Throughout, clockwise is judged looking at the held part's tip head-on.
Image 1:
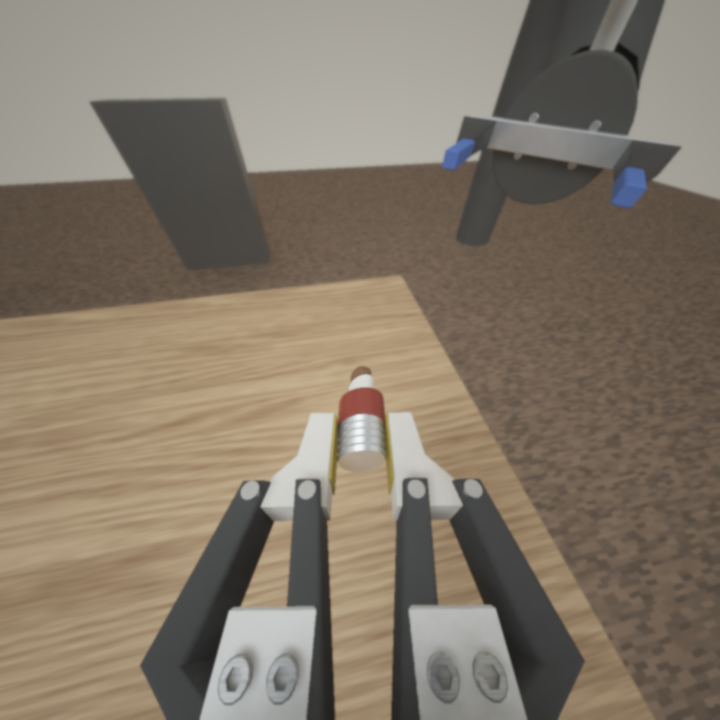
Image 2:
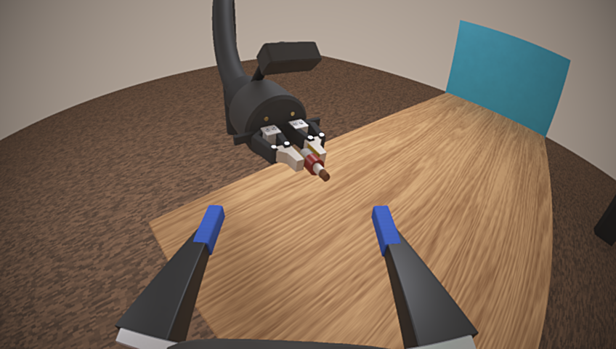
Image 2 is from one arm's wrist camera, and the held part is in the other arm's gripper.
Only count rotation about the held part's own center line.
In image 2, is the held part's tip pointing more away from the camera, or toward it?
toward
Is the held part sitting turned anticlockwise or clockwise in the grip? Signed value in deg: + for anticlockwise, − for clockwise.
+30
